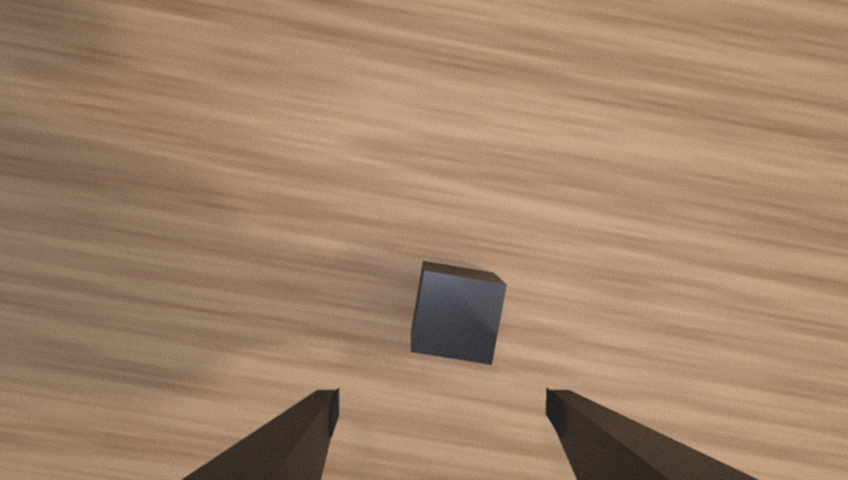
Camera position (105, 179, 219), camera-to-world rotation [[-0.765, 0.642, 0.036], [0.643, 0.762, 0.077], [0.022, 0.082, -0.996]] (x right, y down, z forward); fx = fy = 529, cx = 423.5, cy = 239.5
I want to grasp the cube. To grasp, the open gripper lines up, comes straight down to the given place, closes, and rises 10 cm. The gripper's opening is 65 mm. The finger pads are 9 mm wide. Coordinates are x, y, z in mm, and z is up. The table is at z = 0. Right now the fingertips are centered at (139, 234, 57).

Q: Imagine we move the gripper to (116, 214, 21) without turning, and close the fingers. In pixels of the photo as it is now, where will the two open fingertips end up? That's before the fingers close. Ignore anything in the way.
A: (363, 285) and (535, 286)

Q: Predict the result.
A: It's held firmly, and lifts cleanly.
